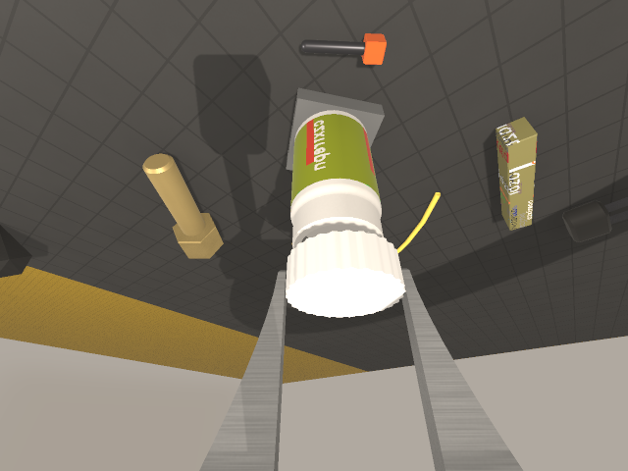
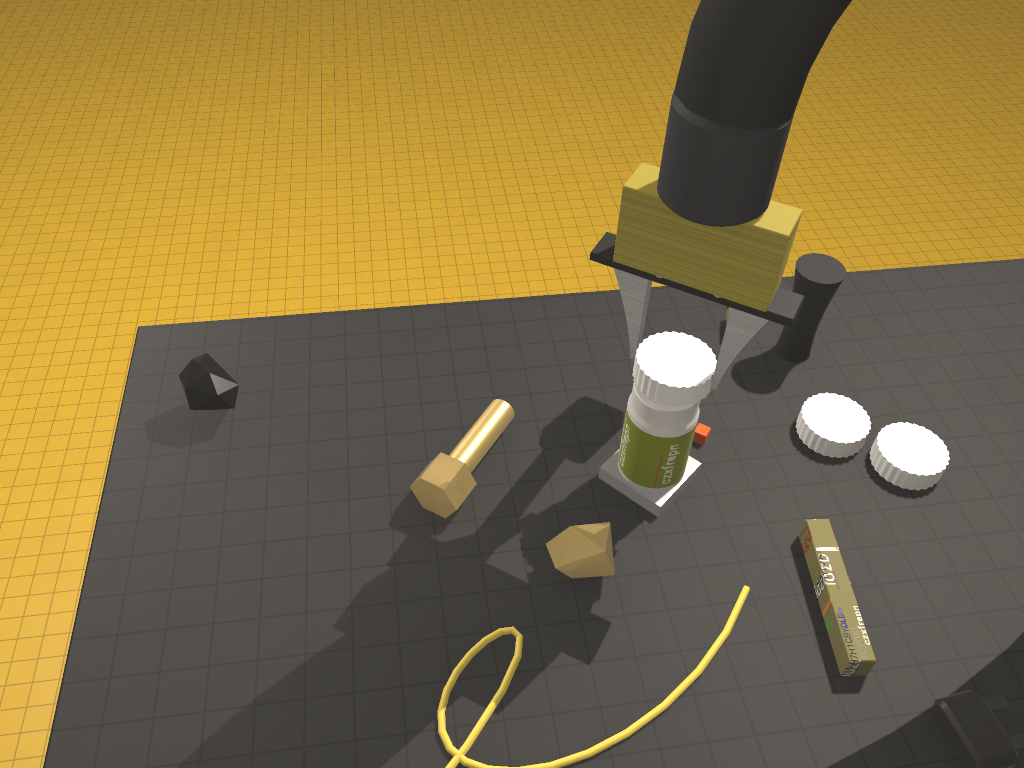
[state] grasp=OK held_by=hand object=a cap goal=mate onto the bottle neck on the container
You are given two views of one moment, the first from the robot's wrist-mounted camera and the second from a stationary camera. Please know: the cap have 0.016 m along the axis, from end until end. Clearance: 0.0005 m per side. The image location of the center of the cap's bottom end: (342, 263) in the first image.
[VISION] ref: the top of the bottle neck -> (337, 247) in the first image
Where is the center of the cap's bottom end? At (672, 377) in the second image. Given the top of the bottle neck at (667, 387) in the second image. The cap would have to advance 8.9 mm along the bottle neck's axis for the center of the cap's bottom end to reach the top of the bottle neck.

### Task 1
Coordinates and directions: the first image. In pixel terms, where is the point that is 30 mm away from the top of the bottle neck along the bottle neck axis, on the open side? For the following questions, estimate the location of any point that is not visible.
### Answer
(341, 308)
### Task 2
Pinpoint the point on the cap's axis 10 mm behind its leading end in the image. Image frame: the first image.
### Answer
(343, 283)
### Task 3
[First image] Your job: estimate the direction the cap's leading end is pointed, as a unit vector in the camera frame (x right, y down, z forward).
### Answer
[0.00, -0.82, 0.58]
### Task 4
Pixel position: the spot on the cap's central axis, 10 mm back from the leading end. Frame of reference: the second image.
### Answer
(674, 366)
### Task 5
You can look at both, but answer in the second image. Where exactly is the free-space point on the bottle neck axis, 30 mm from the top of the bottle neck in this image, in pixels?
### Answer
(675, 352)
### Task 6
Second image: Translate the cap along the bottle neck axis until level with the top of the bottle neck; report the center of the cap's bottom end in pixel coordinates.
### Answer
(670, 387)
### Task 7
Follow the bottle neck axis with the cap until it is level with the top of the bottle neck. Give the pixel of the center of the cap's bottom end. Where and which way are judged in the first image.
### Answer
(340, 246)
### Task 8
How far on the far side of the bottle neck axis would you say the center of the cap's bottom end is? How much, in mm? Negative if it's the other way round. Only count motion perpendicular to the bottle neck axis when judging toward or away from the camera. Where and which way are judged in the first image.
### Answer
-0.3
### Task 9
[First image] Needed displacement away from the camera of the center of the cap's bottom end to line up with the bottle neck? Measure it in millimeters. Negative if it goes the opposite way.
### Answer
0.3
